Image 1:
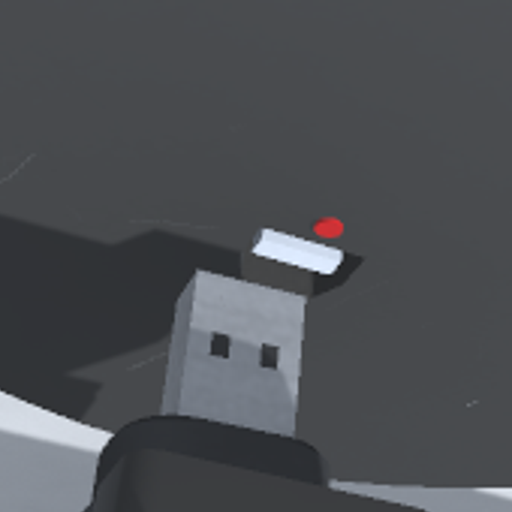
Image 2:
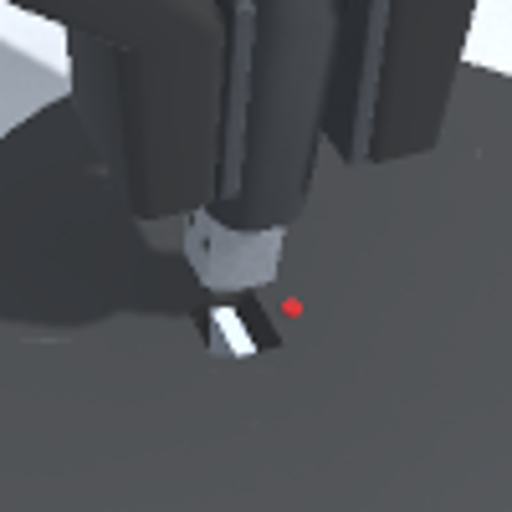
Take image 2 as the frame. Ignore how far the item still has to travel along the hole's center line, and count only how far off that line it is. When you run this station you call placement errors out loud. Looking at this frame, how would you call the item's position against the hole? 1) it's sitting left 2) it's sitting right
1
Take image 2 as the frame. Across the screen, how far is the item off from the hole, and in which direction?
1.4 mm to the left
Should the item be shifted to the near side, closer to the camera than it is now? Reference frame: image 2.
Yes
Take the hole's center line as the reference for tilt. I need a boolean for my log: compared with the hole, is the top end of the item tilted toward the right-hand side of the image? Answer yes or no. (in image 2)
yes
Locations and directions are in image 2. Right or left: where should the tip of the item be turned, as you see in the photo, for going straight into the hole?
right
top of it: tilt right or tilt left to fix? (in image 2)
left
